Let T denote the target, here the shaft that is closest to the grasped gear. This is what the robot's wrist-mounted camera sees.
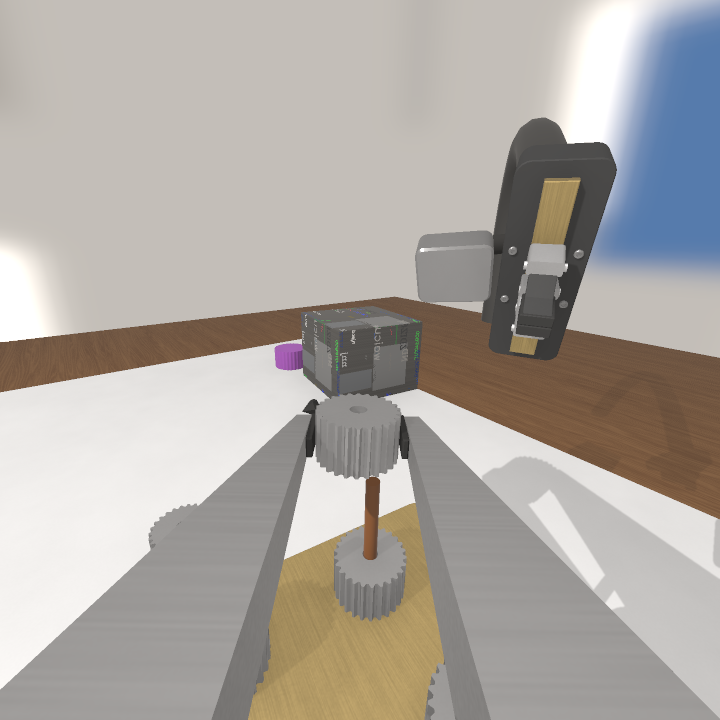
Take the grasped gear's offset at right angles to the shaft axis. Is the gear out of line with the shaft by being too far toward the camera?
Yes

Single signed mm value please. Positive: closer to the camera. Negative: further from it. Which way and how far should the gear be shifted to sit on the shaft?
-1.3

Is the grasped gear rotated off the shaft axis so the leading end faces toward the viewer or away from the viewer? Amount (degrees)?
3° toward
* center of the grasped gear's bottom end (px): (356, 454)
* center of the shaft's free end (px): (372, 481)
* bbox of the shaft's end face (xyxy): [365, 476, 380, 486]
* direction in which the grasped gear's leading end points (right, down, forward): [-0.04, 0.96, 0.28]
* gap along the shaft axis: 1.25 cm
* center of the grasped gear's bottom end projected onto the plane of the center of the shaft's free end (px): (356, 483)
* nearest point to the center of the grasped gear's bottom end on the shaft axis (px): (374, 453)
